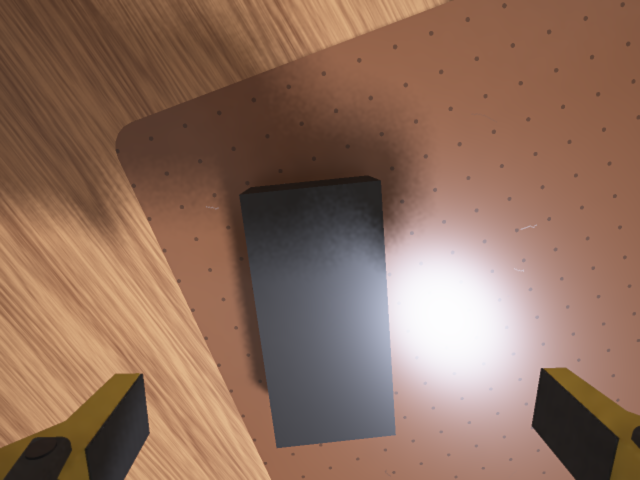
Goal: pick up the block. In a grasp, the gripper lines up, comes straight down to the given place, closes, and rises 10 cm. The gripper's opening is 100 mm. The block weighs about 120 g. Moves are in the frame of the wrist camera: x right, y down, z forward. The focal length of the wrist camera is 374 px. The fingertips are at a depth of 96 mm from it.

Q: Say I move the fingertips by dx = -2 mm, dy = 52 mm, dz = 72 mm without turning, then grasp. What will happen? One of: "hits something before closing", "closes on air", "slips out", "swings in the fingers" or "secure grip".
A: closes on air

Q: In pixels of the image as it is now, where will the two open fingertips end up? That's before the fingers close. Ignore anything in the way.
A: (216, 450) and (439, 445)

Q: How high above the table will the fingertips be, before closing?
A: 12 mm
